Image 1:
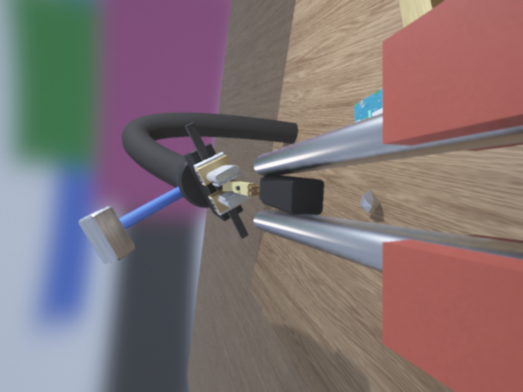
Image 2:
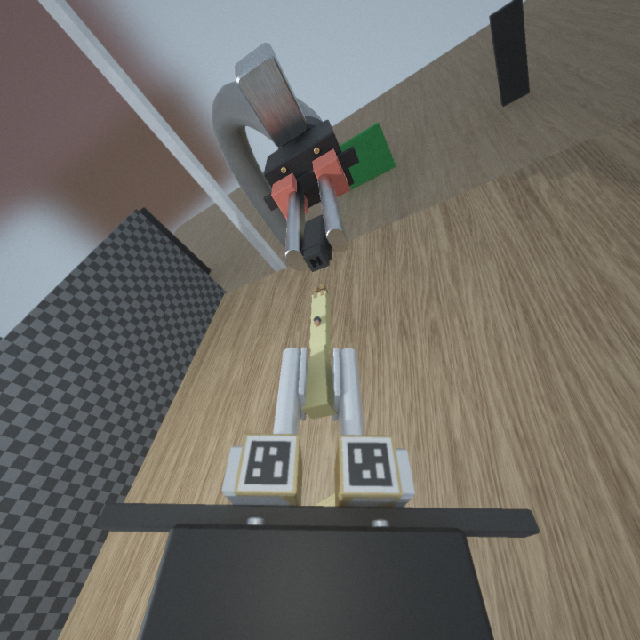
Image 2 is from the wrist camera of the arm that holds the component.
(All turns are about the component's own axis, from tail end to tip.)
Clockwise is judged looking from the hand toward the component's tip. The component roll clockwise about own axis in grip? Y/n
no

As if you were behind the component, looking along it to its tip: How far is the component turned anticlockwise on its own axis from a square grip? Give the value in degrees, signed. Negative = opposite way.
26

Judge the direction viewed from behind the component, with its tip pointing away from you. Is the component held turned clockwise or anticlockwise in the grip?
anticlockwise

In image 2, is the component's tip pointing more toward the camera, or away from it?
away

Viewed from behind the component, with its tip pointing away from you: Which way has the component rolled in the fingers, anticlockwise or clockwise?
anticlockwise
